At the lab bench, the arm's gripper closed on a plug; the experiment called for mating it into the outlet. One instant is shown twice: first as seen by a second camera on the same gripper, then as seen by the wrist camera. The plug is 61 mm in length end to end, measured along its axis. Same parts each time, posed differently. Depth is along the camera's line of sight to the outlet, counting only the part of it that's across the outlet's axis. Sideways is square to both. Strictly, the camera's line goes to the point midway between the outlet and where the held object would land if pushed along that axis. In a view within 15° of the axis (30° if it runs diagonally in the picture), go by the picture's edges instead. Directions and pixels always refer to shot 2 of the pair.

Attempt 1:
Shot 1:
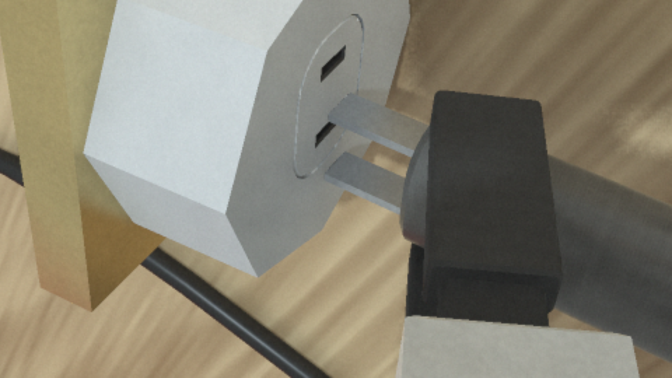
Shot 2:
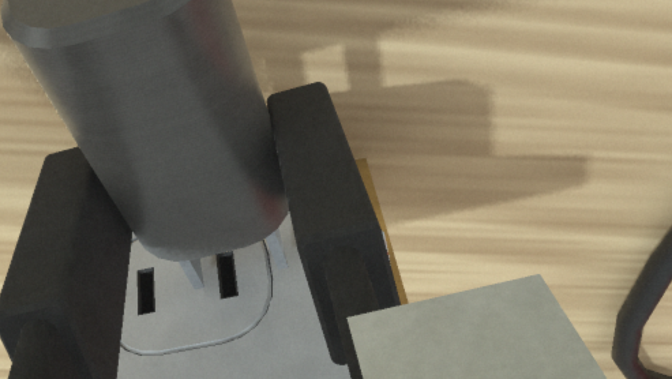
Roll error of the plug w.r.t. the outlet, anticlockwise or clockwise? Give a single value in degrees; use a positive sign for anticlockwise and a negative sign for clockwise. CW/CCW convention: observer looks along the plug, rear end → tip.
3
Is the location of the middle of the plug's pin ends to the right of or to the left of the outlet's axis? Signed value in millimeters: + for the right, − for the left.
8
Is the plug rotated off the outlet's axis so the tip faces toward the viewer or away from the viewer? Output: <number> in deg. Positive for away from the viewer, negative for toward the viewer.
3
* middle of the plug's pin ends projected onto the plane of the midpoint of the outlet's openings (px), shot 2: x=239, y=263
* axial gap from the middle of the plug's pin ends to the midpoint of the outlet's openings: 1 mm

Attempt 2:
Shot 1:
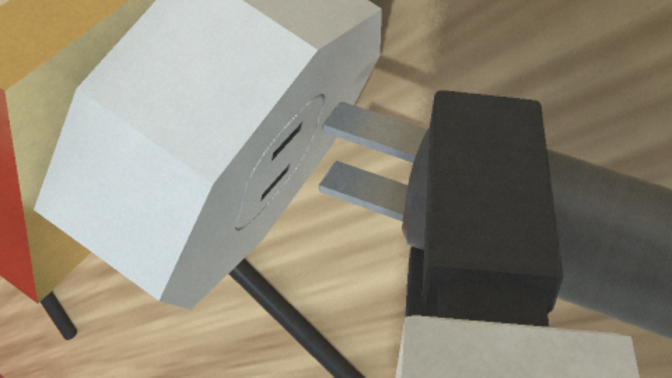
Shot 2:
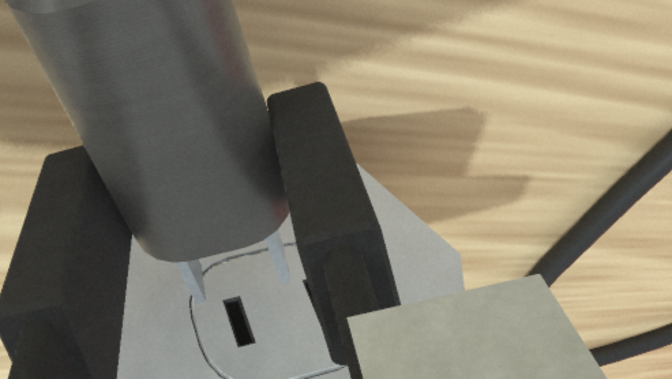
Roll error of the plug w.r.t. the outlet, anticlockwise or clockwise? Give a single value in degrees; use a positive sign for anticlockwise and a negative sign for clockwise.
-9
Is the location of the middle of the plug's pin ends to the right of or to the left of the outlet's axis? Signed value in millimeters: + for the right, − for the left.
-6
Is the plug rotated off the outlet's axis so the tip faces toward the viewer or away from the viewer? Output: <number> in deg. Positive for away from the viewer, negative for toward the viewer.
-2
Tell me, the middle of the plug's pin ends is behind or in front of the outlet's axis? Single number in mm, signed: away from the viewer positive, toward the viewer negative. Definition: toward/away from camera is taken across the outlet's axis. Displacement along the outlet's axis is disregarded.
2
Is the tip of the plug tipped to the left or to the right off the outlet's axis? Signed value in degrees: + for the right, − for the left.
16
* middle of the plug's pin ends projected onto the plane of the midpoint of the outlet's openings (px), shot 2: x=239, y=292
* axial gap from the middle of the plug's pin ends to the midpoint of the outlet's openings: 5 mm

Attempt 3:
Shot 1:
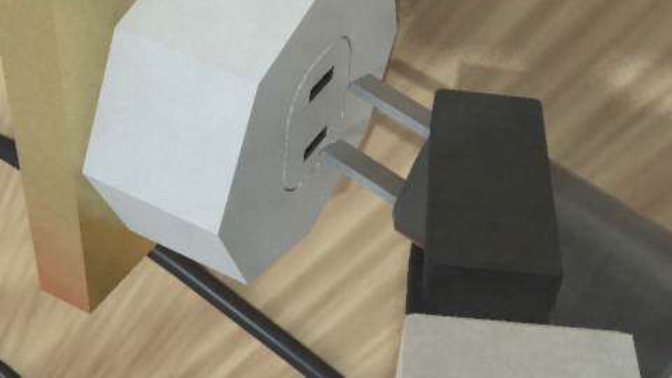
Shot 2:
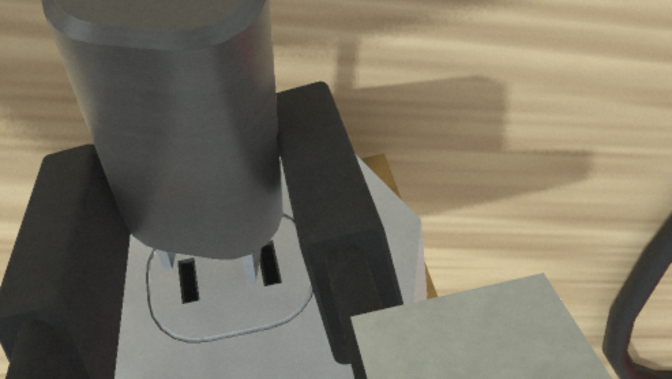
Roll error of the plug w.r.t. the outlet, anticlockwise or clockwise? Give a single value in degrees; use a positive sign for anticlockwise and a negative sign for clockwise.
-19
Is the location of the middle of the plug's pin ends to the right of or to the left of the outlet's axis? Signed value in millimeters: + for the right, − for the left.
-1
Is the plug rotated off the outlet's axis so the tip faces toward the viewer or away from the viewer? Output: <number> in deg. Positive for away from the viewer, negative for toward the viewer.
8
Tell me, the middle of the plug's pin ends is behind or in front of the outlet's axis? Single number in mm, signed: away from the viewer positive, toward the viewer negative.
1
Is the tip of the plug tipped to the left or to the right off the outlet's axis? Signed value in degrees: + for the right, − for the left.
-4
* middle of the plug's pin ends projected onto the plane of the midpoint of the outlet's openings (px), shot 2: x=218, y=270
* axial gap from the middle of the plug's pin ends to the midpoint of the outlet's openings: 4 mm

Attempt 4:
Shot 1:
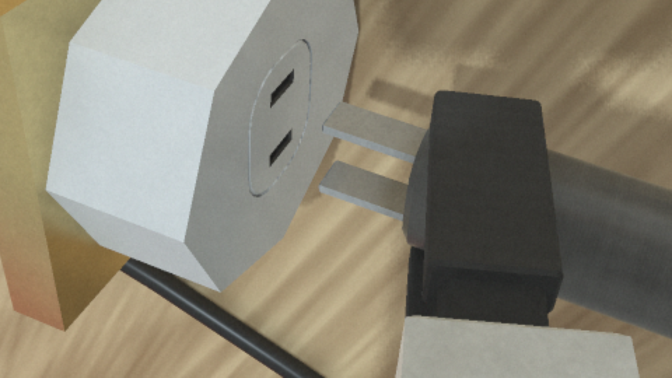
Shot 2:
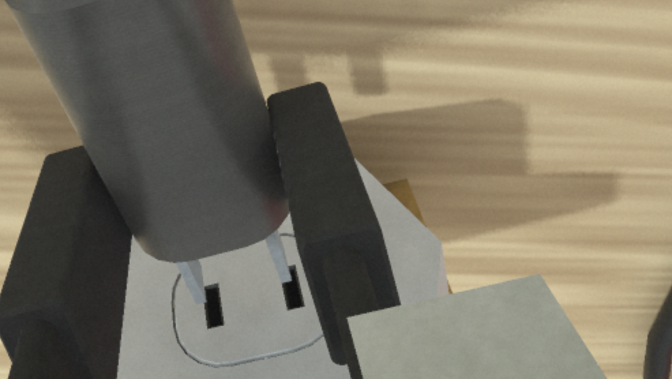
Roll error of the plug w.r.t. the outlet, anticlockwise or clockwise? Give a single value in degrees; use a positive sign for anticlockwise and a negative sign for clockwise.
1
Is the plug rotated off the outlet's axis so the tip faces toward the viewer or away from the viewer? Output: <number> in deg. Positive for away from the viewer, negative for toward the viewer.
0
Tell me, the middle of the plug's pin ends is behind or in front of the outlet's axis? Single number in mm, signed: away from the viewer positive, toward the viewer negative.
-2
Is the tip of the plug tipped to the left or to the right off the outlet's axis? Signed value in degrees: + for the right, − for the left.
0
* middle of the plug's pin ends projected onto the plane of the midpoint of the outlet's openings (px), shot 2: x=255, y=309
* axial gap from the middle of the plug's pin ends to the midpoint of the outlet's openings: 9 mm

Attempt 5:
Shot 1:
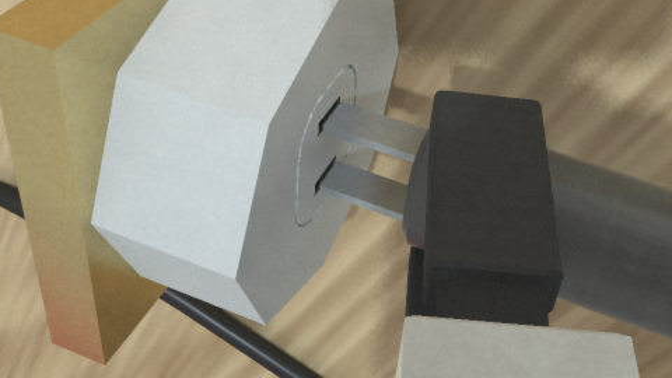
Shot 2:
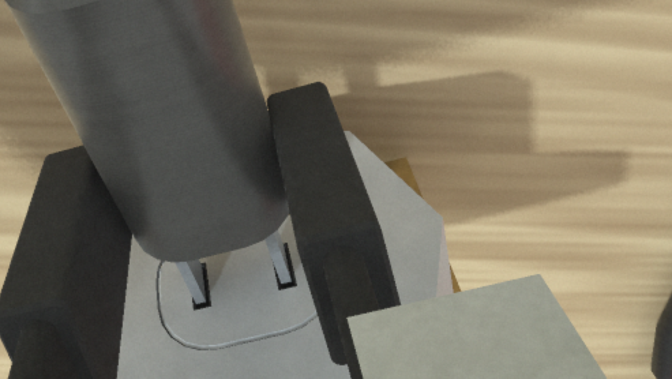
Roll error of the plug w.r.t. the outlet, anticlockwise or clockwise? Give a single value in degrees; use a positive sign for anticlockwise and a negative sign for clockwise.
0
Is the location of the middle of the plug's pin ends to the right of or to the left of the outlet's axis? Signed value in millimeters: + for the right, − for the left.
0
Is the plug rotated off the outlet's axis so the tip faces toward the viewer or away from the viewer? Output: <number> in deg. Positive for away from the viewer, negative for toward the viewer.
0
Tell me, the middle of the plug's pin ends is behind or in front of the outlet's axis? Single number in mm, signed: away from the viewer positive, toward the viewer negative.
0
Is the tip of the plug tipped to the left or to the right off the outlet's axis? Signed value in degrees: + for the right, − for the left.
0
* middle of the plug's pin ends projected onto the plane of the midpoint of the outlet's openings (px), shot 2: x=241, y=276
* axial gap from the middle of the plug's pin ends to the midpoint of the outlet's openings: 0 mm
